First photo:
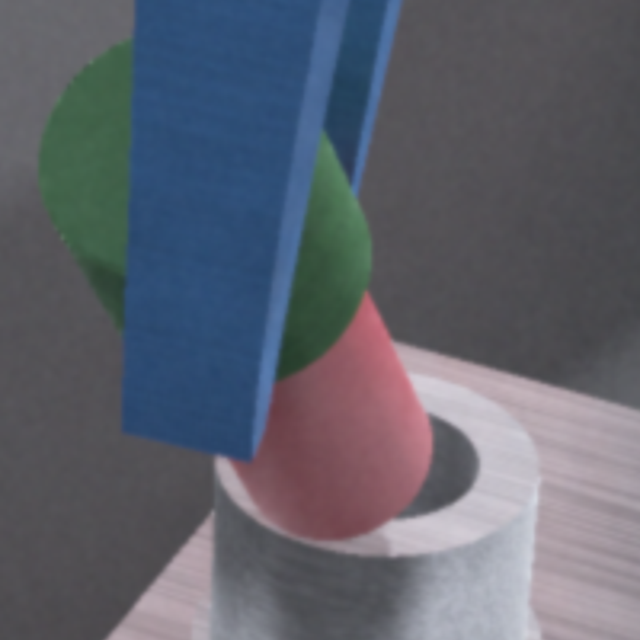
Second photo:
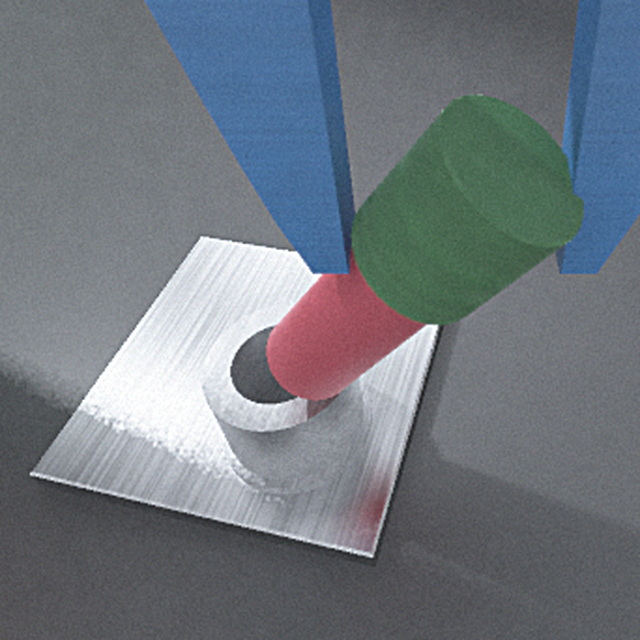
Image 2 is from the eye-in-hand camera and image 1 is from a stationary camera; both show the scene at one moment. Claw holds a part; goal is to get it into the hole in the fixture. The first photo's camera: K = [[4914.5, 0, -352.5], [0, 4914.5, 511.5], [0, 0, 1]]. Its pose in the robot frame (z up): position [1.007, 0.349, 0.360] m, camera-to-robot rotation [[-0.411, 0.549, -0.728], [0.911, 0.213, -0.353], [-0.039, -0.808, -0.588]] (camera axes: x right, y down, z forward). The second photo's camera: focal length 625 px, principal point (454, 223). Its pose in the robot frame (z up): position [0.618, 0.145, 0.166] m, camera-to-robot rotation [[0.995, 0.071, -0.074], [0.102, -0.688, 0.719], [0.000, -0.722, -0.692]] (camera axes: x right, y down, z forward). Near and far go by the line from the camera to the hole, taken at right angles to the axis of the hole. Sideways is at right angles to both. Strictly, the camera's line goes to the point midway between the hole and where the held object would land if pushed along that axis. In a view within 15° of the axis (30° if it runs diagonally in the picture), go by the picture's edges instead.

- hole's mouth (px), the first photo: (376, 460)
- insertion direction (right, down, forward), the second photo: [0.00, 0.72, 0.69]
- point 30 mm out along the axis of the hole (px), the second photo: (251, 280)
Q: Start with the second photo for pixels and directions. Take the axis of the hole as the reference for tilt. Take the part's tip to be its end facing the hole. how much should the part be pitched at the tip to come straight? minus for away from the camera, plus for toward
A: +22°
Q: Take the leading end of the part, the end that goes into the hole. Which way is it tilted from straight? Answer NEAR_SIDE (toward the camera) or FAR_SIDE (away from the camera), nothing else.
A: FAR_SIDE
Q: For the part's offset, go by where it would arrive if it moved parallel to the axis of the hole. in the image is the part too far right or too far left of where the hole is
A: too far right
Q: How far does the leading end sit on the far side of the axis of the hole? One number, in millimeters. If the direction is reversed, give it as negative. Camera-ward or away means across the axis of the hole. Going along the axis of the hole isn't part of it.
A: -6.6
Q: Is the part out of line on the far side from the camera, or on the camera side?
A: On the camera side, 6.6 mm.
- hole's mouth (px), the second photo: (278, 361)
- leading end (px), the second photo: (312, 354)
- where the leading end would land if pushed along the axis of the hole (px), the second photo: (316, 372)
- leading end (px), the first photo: (335, 451)
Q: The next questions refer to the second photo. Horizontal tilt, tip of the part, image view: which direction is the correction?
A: Right
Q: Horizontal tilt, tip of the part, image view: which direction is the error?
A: Left
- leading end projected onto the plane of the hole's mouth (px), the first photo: (332, 505)
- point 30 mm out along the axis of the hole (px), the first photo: (390, 236)
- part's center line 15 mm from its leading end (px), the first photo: (307, 398)
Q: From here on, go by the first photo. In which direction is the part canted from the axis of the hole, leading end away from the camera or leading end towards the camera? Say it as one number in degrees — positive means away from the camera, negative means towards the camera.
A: 32
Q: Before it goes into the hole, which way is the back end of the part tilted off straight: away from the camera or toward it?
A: The back end is tilted 32° toward the camera.
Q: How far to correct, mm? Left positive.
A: -4.6 mm
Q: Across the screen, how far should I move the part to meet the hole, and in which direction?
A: 4.6 mm to the right
